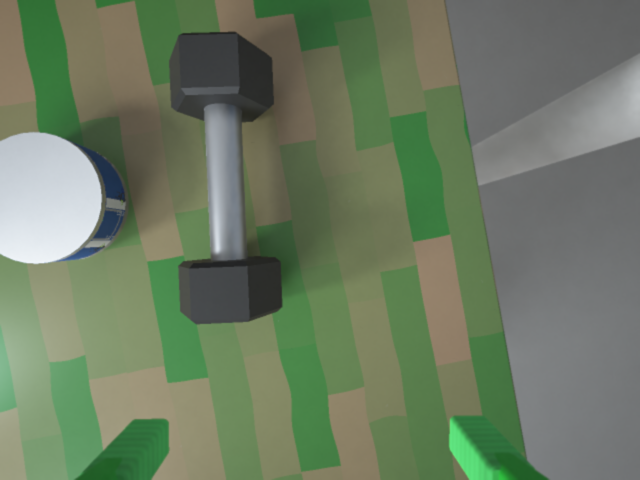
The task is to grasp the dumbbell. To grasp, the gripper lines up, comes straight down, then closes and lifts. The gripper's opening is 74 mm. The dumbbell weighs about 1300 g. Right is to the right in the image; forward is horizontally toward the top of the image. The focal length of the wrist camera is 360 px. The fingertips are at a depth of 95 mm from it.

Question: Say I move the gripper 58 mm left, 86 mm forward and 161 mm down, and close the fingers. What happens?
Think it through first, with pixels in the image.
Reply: Open fingertips: (175, 188) and (280, 189)
Their height above the table: 17 mm
Way in: clear.
The fingers overlap it by 25 mm from their tips.
Width at the pads: 23 mm
Once gripped, the pads press on it head-on.
Weight: about 1300 g
Center of mass: (226, 184), 1 mm horizontally from the middle of where it's gripped
The pads can hold that.
Answer: It's held firmly, and lifts cleanly.

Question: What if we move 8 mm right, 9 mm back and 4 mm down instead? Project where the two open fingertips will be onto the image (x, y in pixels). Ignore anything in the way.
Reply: (205, 461) and (471, 458)

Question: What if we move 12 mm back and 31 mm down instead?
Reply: (204, 421) and (415, 418)

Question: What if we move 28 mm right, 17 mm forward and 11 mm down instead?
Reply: (279, 356) and (528, 355)

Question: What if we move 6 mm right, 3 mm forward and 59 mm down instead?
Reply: (237, 353) and (410, 352)

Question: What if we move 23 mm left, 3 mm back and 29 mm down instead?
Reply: (135, 399) and (350, 397)

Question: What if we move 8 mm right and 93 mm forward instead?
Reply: (197, 82) and (478, 85)

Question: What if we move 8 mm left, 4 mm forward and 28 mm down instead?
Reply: (176, 380) and (393, 378)
